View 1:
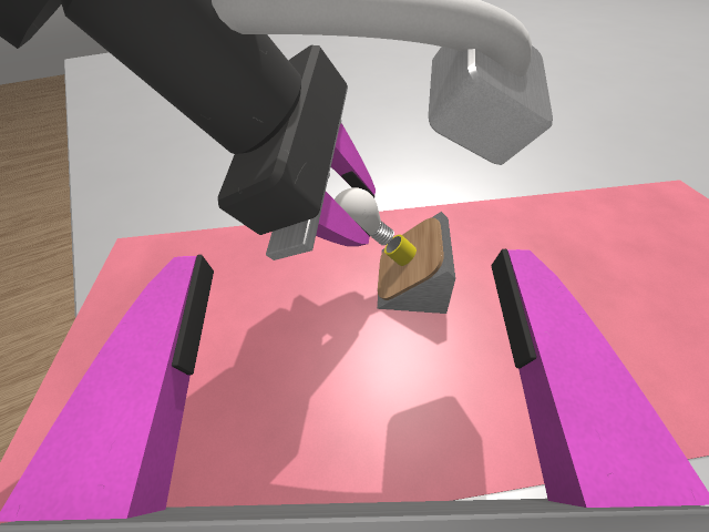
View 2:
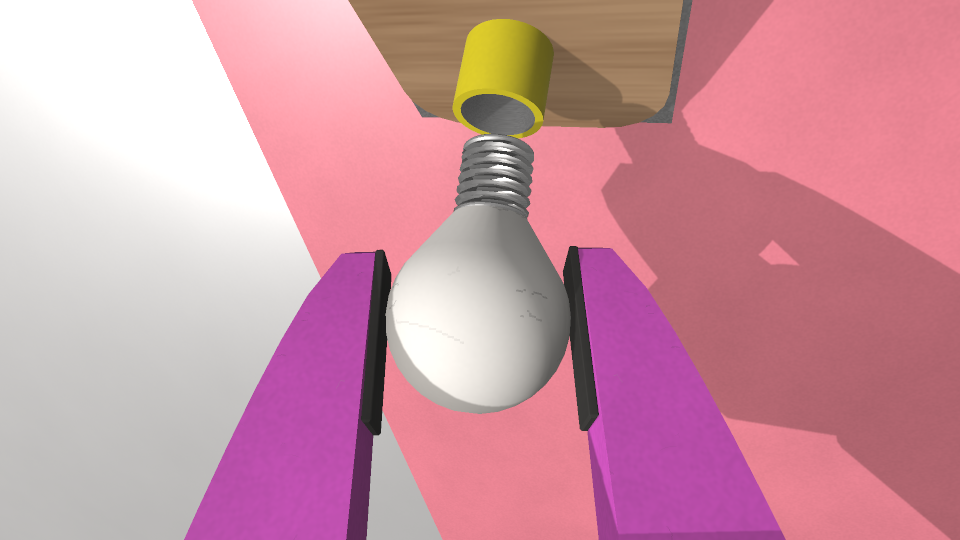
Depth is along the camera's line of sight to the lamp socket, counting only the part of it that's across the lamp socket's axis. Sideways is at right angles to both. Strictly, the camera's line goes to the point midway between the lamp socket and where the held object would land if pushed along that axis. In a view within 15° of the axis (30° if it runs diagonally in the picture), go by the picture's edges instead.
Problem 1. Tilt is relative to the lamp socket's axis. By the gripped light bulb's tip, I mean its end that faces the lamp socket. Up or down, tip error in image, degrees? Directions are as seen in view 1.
Up 2°
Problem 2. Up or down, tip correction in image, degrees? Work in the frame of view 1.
Down 2°
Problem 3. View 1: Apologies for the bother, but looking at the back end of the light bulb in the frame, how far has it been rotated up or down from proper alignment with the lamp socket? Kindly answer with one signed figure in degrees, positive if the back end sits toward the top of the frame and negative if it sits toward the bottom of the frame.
-2°
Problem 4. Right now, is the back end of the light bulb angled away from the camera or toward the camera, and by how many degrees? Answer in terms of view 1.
Toward the camera, 2 degrees
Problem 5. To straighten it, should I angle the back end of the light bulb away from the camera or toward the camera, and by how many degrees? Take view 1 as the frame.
Away from the camera, 2 degrees
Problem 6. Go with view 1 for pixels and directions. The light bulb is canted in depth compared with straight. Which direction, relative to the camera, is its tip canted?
Away from the camera
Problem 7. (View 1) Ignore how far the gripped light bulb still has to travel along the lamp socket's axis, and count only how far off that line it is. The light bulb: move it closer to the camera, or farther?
Farther
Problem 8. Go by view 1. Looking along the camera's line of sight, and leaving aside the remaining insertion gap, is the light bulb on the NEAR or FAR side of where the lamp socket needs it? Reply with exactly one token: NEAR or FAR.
NEAR
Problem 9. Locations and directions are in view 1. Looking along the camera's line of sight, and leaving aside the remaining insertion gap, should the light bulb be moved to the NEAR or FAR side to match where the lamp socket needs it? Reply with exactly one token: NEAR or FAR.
FAR
